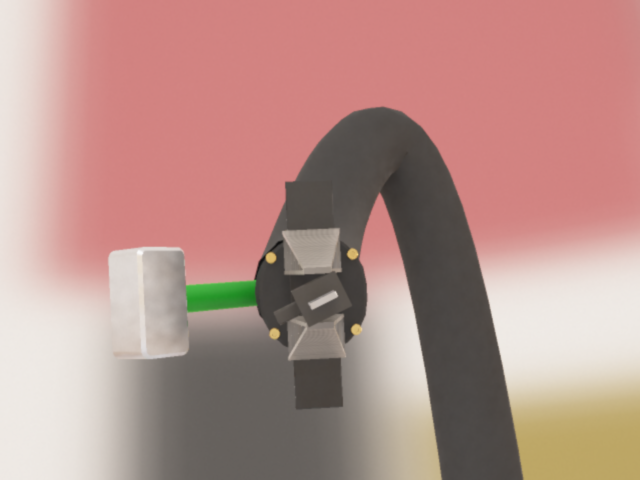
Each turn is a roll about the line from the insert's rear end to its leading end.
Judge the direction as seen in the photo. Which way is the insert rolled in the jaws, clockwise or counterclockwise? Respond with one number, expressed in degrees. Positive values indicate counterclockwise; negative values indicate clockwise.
23.6
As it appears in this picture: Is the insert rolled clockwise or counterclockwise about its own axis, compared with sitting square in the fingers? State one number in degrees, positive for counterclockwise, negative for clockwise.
23.6
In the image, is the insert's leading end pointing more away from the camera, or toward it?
toward
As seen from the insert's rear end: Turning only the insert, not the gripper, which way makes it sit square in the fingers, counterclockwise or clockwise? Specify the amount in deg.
counterclockwise, 23.6 deg
